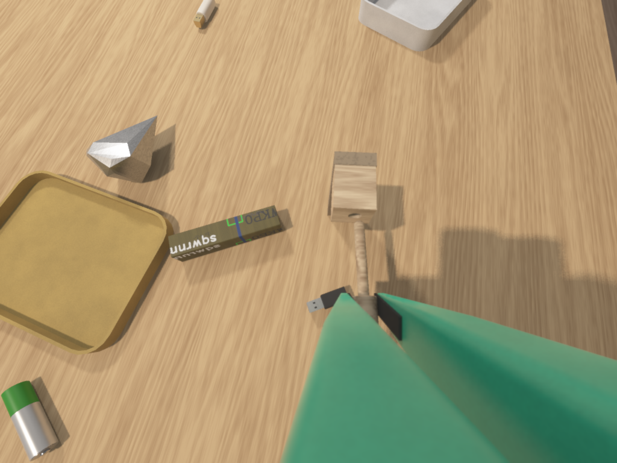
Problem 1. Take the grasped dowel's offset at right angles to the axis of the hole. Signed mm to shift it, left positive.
2.4 mm
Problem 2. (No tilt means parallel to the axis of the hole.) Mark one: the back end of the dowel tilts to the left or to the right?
right
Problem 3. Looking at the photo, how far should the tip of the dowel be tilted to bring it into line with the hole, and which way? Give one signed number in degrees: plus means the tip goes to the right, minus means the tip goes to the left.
3.7°
